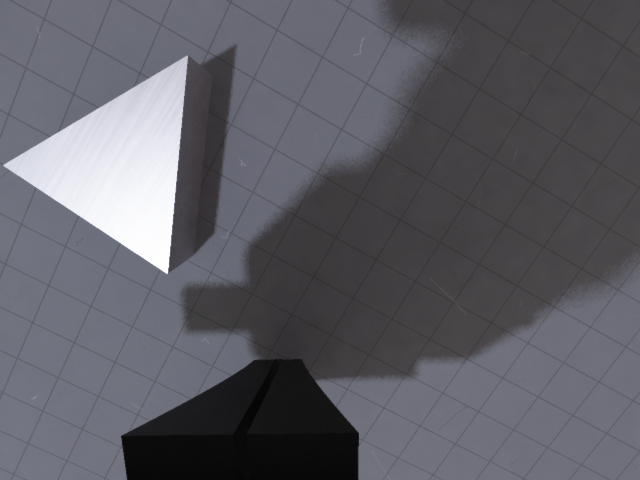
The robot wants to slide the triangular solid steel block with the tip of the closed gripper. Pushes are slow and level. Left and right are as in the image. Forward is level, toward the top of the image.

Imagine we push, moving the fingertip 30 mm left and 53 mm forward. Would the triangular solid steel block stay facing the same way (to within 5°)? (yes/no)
no
